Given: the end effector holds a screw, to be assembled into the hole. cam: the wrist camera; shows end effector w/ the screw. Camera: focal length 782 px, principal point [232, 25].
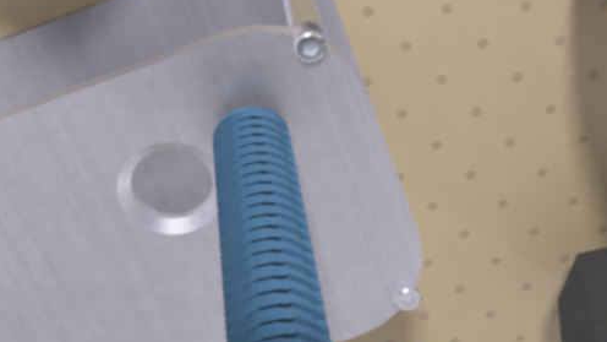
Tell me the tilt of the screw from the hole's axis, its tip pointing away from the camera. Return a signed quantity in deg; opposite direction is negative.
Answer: -9
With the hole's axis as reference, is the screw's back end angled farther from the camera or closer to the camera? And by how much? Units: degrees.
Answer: farther, 9°
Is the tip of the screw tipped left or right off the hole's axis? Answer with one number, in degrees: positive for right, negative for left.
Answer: -4
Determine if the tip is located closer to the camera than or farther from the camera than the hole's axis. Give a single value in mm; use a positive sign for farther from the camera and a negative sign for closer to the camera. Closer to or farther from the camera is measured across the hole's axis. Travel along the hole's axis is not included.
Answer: -11.3
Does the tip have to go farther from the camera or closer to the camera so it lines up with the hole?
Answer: farther
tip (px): [250, 136]
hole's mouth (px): [171, 189]
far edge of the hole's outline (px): [170, 223]
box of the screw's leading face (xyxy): [212, 105, 288, 165]
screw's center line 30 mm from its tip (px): [272, 300]
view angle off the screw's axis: 40°
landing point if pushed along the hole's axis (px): [250, 129]
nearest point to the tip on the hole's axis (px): [170, 197]
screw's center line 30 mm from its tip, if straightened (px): [258, 269]
